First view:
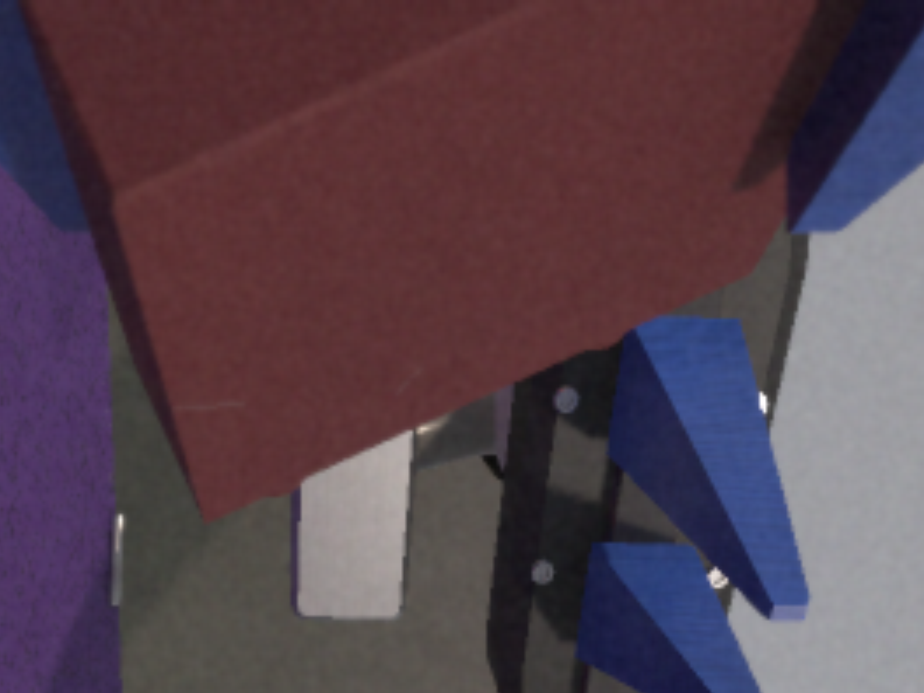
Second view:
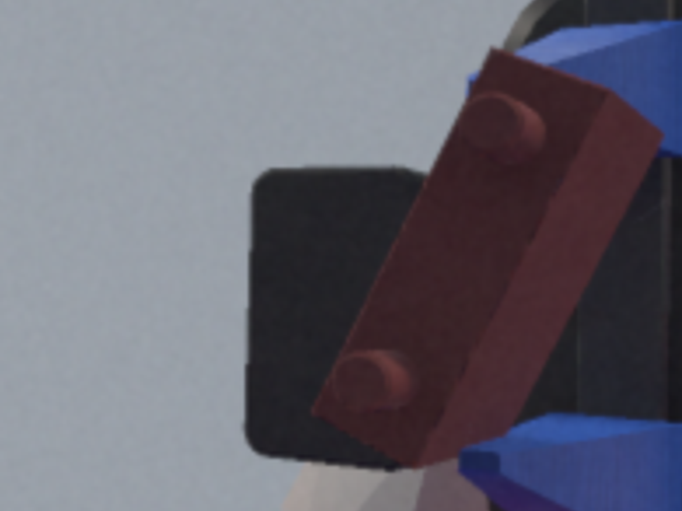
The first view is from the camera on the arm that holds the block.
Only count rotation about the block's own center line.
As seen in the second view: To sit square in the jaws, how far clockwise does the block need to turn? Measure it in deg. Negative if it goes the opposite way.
-24
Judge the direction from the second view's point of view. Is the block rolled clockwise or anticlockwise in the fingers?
clockwise
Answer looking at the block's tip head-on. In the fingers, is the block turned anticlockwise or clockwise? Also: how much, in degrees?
clockwise, 24 degrees
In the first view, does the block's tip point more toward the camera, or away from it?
away
